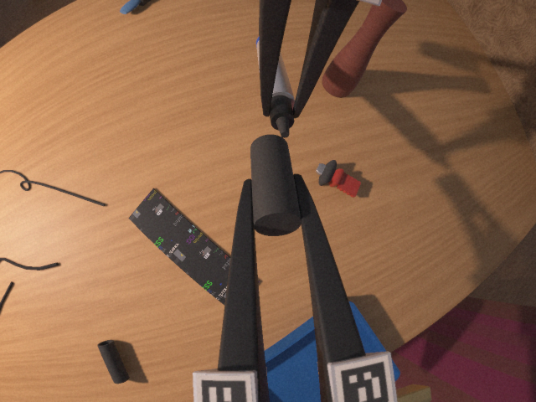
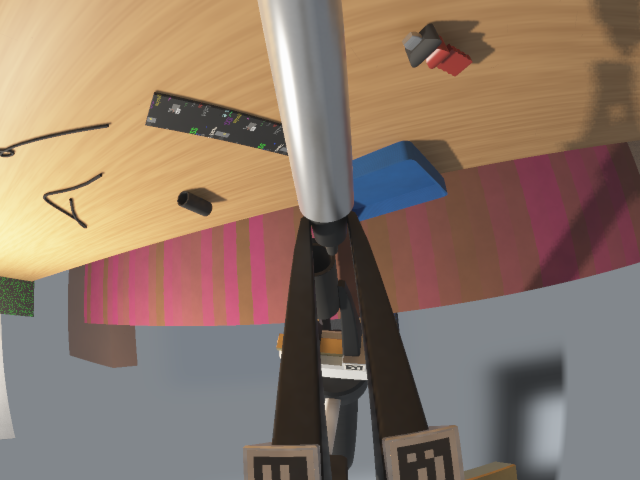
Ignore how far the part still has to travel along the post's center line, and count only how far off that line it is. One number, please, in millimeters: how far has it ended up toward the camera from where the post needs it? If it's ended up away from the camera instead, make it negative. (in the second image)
-3.4 mm
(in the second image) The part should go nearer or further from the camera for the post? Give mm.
Nearer, 3.4 mm.
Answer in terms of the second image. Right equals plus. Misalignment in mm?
-8.3 mm
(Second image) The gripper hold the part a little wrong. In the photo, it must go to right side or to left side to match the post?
Right side
